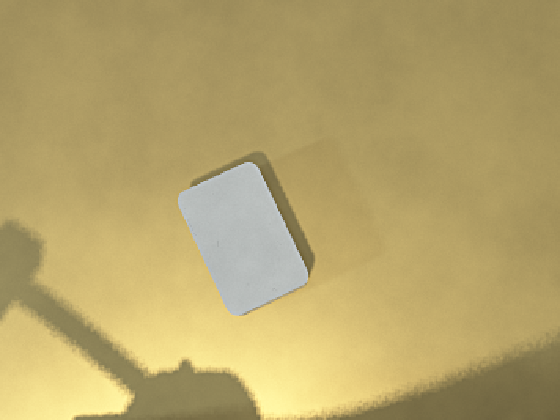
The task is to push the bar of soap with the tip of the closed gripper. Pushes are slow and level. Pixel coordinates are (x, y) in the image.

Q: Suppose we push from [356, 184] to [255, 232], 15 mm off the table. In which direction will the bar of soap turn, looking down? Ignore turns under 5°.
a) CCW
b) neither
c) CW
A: b
